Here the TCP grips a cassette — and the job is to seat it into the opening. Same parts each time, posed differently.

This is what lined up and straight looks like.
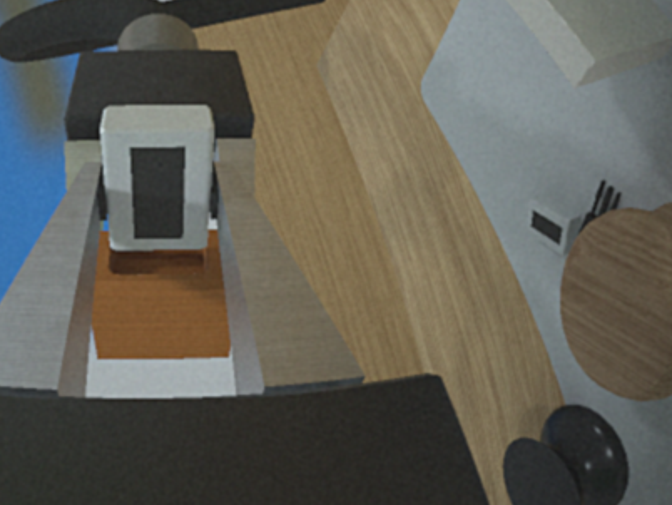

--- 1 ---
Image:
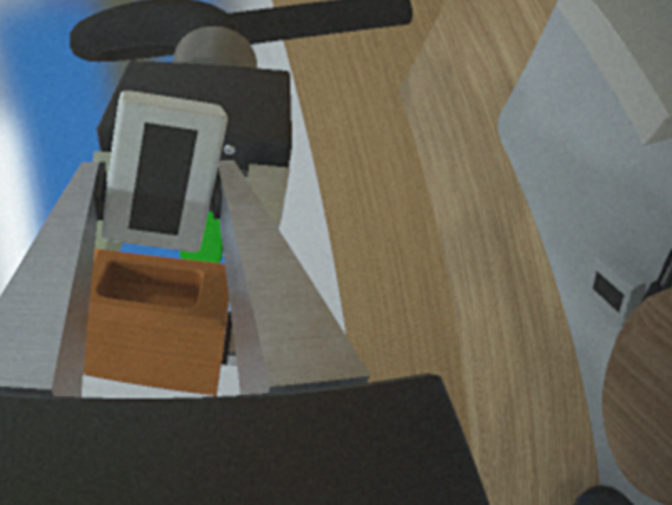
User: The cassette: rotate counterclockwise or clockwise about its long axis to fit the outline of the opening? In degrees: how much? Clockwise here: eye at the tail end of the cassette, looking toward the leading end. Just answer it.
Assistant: clockwise, 11 degrees
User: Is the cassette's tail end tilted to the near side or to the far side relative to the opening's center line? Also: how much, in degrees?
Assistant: far side, 14 degrees
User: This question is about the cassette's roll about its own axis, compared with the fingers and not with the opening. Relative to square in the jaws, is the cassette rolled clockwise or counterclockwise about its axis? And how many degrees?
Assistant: counterclockwise, 1 degree
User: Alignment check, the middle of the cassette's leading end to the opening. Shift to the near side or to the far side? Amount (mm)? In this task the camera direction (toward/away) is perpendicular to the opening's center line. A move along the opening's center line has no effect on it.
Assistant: near side, 5.9 mm
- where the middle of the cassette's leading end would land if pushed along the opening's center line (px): [151, 269]
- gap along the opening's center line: 14.7 mm

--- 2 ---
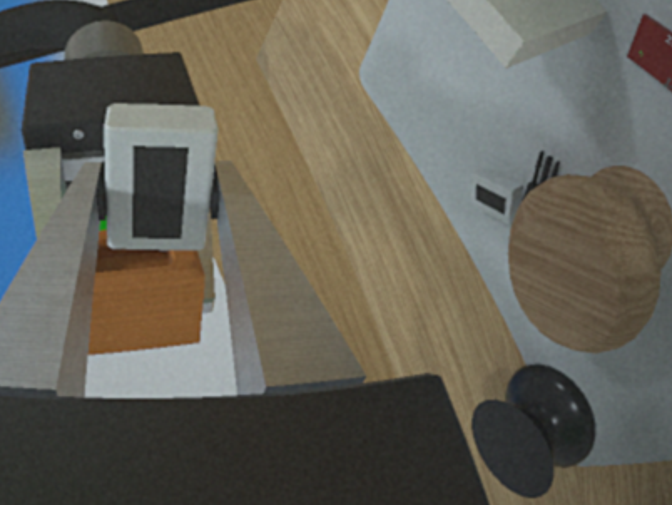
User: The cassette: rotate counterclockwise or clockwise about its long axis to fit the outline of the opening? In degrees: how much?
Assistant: counterclockwise, 8 degrees
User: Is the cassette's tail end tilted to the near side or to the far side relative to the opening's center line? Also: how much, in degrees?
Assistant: 0 degrees
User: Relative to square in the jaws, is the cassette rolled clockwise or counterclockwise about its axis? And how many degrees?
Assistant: 0 degrees
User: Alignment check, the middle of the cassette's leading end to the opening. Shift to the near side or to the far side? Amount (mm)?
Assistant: far side, 8.9 mm
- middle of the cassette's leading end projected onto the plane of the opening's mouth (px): [156, 268]
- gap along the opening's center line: 15.0 mm

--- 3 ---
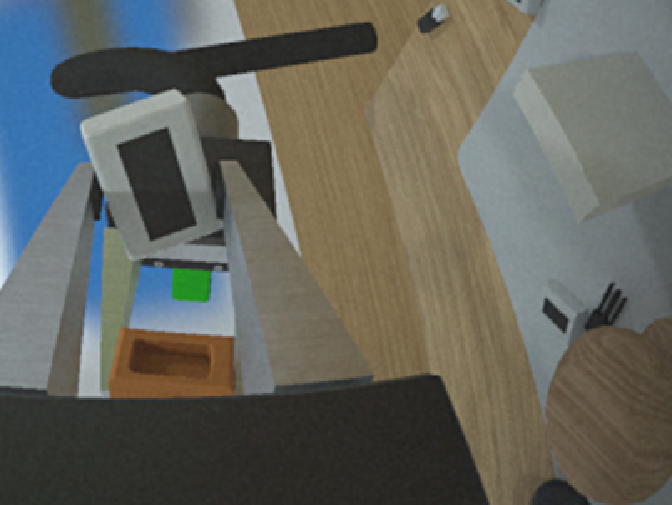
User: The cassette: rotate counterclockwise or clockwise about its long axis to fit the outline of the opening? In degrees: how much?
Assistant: clockwise, 20 degrees
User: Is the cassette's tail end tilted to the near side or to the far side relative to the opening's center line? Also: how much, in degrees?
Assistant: far side, 7 degrees
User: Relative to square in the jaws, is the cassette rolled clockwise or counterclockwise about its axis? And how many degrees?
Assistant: counterclockwise, 12 degrees
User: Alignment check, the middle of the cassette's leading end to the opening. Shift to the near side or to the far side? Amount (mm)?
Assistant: near side, 2.5 mm
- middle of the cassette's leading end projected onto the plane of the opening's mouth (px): [171, 352]
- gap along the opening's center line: 63.6 mm
